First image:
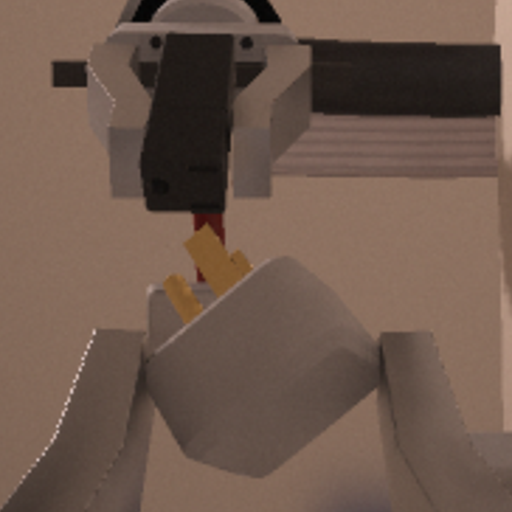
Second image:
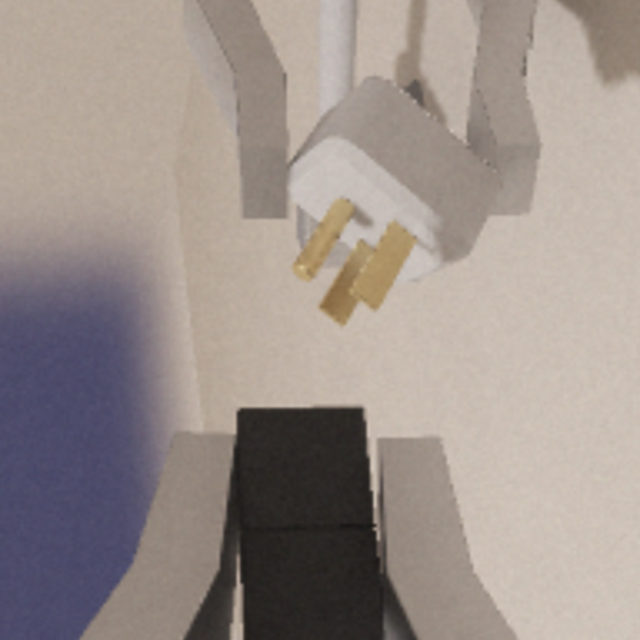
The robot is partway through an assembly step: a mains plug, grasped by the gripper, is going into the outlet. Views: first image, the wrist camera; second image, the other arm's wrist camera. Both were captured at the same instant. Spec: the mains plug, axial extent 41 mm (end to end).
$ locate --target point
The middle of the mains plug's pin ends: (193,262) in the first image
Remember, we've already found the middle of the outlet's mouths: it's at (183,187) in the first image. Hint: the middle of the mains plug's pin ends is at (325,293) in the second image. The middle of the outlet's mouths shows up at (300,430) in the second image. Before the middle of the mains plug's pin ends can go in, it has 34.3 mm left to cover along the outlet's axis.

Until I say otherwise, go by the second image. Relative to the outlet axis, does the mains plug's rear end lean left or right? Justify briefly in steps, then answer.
Tip at (325,293)
30 mm back along its center line: (392,183)
If it were straight, that would be at (319,171)
The difference has a component of 72.0 px right
At about 4.87 px/mm, that's 72.0 / 4.87 = 14.8 mm
Its rear end leans asin(14.8 / 30) = 30° that way, so its tip points left
So: right
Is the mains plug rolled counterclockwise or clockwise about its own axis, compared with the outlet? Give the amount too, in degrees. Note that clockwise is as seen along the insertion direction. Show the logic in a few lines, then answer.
Across its tip, its midline runs from (292,267) to (358,319)
Matched to the outlet, that would run from (287,276) to (365,310)
So it's rolled about 30° counterclockwise
So: counterclockwise, 30°
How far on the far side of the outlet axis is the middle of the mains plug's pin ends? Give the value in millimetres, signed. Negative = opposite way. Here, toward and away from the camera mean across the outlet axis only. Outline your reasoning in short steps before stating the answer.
The second image: tip at (325,293), outlet at (300,430)
The first image: tip at (193,262), outlet at (183,187)
Let g be the gap along the axis, d the offset away from the second image's camera, and s the offset to the right in the second image
s ≈ 5.6 mm
In the second image it looks 25.9 mm out along the axis: 0.91 g - 0.42 d + 0.01 s = 25.9
In the first image it looks 14.8 mm out along the axis: 0.71 g - 0.7 d - 0.09 s = 14.8
Solving: g = 34.4 mm, d = 13.1 mm
So: 13.1
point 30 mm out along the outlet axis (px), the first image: (171,283)
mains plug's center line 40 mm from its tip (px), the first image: (294,412)
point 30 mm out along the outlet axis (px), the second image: (293,277)
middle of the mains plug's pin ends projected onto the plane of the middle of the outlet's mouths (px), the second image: (336,459)
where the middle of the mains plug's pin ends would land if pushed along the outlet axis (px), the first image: (205,150)
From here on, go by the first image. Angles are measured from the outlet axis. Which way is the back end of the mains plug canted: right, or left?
It's canted right.
